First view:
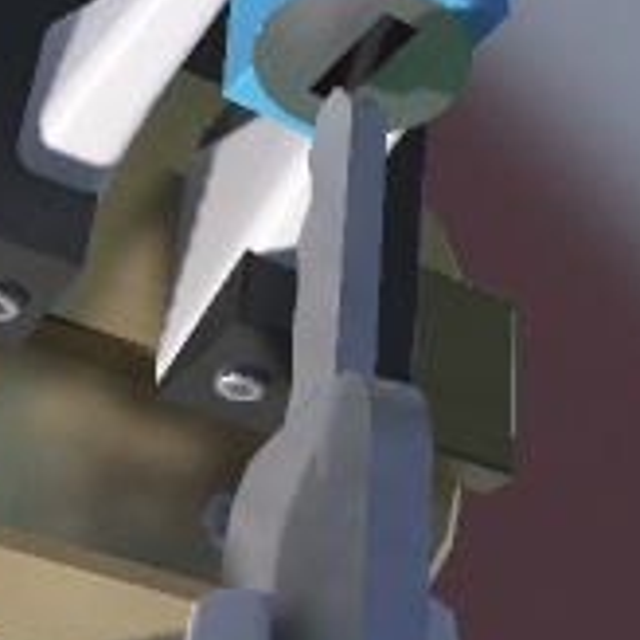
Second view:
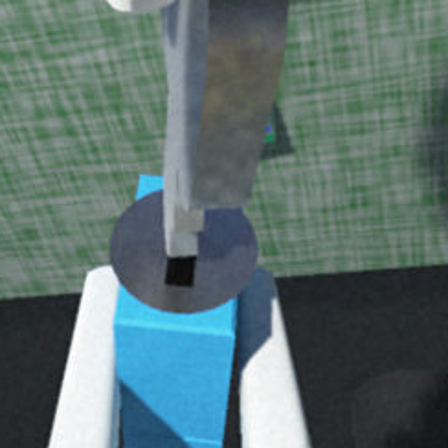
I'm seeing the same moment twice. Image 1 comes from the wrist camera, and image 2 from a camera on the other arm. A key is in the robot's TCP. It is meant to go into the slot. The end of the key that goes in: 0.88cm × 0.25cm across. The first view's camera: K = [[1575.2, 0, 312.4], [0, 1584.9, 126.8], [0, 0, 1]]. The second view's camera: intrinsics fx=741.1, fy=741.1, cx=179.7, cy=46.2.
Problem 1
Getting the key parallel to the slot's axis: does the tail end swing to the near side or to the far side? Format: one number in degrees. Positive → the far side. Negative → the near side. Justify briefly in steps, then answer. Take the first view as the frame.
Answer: If it were straight, the key would be seen about 46° from end-on
It's seen about 55° from end-on
Its tail end leans 55 - 46 = 9° to the far side, so its tip points to the near side
So: -9

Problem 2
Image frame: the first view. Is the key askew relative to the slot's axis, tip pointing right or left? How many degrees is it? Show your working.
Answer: Tip at (344, 102)
30 mm back along its center line: (315, 545)
If it were straight, that would be at (337, 510)
The difference has a component of 22.7 px left
At about 18.33 px/mm, that's 22.7 / 18.33 = 1.2 mm
Its tail end leans asin(1.2 / 30) = 2° that way, so its tip points right
So: Right, 2°

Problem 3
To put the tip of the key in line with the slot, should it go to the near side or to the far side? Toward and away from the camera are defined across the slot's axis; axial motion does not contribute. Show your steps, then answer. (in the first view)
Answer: The first view: tip at (344, 102), slot at (361, 60)
The second view: tip at (178, 238), slot at (183, 245)
Let g be the gap along the axis, d the offset away from the first view's camera, and s the offset to the right in the first view
s ≈ -1.1 mm
In the first view it looks 2.8 mm out along the axis: 0.7 g + 0.71 d + 0.01 s = 2.8
In the second view it looks 0.6 mm out along the axis: 0.56 g - 0.71 d + 0.42 s = 0.6
Solving: g = 3.1 mm, d = 0.9 mm
So: Near side

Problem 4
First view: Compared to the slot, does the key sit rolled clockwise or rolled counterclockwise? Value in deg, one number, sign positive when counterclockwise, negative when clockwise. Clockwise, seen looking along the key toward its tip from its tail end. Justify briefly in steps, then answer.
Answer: Across its tip, its midline runs from (327, 97) to (361, 107)
Matched to the slot, that would run from (329, 95) to (359, 109)
So it's rolled about 12° counterclockwise
So: 12
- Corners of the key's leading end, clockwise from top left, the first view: (335, 87), (370, 97), (353, 117), (320, 107)
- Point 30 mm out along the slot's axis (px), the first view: (358, 452)
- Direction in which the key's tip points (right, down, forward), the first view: [0.07, -0.83, 0.56]
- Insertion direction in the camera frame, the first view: [0.03, -0.73, 0.68]
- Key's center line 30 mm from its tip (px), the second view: (200, 29)
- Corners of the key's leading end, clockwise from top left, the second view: (164, 226), (190, 225), (192, 250), (166, 252)
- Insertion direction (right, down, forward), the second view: [-0.01, 0.76, 0.65]
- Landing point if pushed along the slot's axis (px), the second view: (178, 257)
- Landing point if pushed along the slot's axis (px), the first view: (345, 69)

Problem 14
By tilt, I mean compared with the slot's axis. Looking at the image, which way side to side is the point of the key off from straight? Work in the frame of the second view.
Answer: Left

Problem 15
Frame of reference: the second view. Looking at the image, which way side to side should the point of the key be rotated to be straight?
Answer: Right
